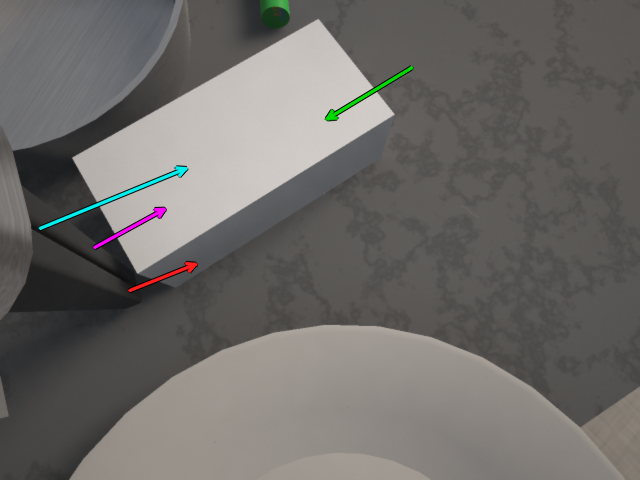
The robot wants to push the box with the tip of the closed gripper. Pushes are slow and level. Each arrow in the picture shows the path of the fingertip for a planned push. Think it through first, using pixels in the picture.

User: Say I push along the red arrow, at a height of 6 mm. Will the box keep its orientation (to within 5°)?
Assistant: Center of mass: (244, 157)
Path: (129, 290) to (195, 264)
Looking along the push, its line passes 35 mm right of the center of mass.
Pushing on the right turns it counterclockwise.
Answer: No.
